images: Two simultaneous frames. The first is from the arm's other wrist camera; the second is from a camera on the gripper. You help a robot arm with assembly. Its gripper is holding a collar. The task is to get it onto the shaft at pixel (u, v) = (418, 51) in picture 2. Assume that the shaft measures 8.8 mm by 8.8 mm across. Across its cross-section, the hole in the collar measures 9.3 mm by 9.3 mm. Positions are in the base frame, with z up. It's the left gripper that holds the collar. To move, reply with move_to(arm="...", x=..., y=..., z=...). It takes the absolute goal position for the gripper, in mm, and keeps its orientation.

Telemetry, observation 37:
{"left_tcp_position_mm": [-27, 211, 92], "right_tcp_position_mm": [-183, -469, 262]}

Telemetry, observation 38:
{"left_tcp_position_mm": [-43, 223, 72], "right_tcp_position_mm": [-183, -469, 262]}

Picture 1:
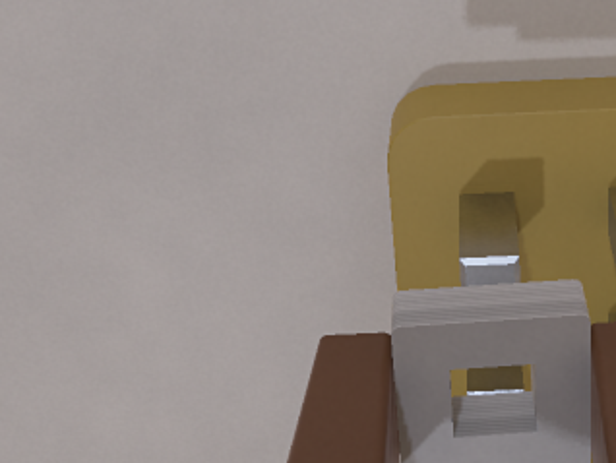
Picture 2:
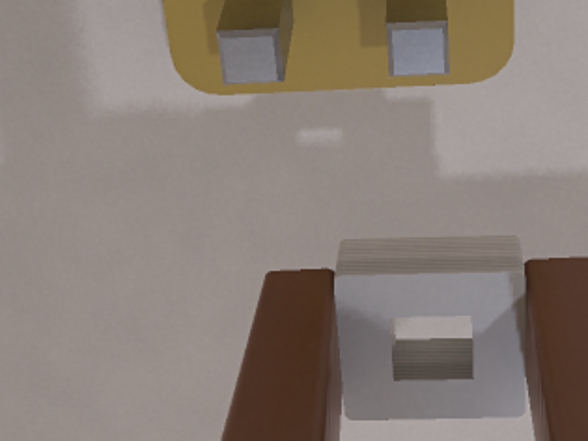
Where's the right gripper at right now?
[-183, -469, 262]
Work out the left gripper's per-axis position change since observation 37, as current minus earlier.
[-16, 12, -20]
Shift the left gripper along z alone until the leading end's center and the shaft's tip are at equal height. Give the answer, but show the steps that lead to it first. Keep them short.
Now at [-43, 223, 72]
Move by [0, 0, -37]
x: -43 + 0 = -43
y: 223 + 0 = 223
z: 72 - 37 = 35
Final answer: move_to(arm="left", x=-43, y=223, z=35)
